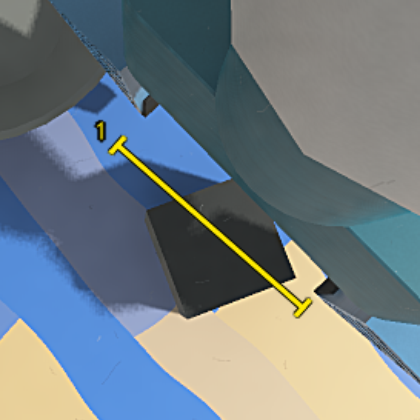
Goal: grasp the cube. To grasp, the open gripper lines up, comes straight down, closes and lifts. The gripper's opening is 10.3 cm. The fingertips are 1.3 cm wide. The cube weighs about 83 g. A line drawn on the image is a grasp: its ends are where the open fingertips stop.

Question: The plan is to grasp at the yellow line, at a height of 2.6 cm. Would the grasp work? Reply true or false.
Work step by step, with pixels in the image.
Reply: Open fingertips: (117, 145) and (302, 307)
Way in: clear.
The fingers overlap it by 1.9 cm from their tips.
Width at the pads: 5.3 cm
Once gripped, the pads press on it about 10° from head-on.
Weight: about 83 g
Center of mass: (214, 247), 0.6 cm horizontally from the middle of where it's gripped
The pads can hold that.
Answer: true
